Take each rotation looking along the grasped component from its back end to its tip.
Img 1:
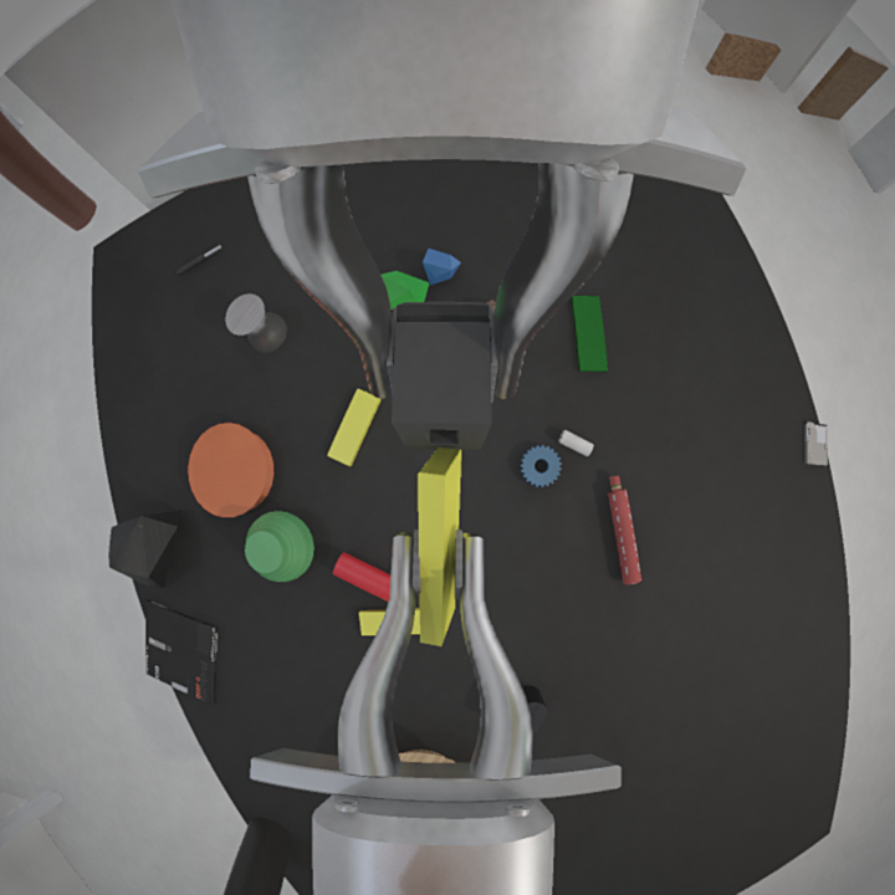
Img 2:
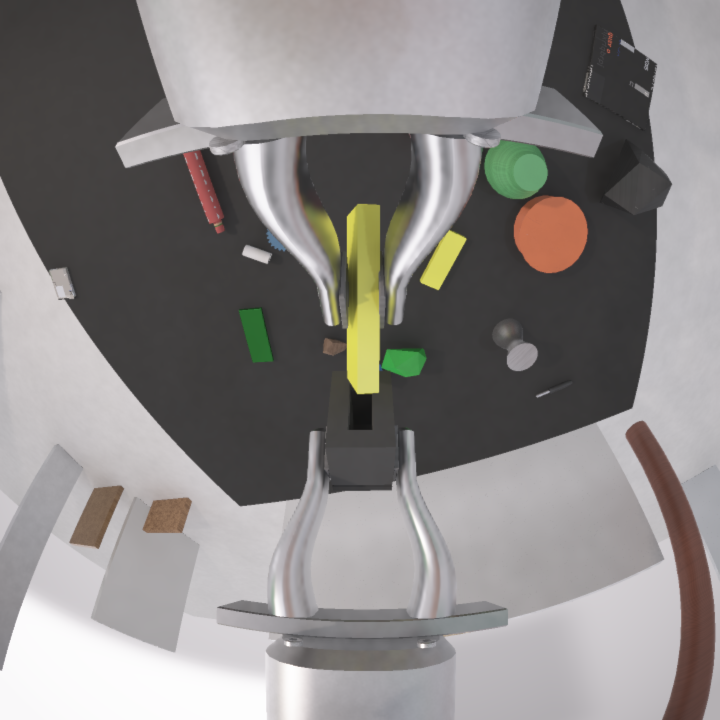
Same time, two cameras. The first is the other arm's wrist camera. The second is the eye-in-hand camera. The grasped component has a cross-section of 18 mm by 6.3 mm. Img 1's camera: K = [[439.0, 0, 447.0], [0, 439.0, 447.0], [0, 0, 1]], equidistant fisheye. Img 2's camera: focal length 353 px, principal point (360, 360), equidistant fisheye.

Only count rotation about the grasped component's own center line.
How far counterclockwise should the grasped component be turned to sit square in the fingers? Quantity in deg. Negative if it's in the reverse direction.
-13
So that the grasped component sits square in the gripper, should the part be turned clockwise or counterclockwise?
clockwise
